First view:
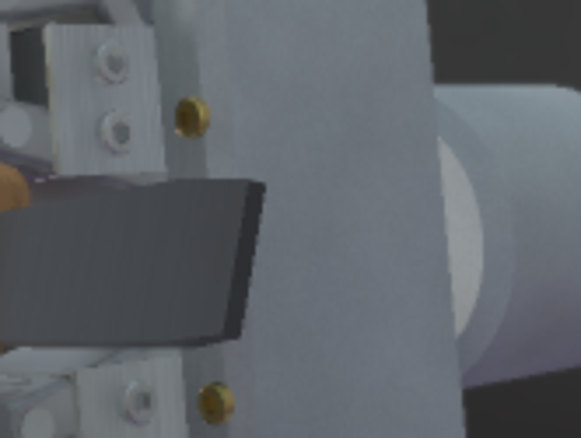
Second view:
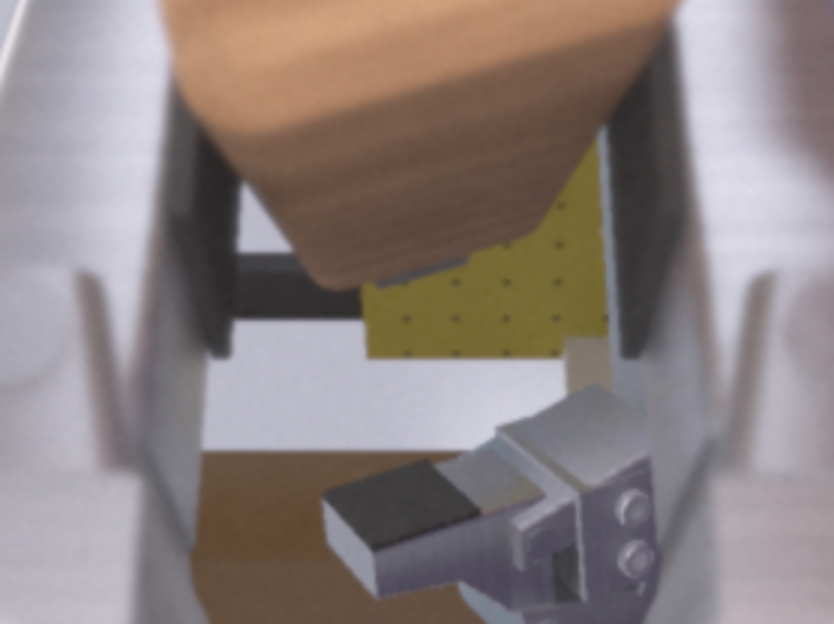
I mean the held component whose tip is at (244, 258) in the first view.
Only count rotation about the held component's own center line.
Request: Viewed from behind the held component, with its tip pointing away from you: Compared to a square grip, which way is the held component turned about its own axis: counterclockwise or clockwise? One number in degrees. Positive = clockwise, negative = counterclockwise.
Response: -16
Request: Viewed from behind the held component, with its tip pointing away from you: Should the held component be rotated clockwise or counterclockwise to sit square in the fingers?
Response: clockwise
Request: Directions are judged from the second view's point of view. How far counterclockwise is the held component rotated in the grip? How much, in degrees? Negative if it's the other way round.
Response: +16
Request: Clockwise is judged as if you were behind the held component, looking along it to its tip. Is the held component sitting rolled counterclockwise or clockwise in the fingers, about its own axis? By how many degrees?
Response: 16° counterclockwise
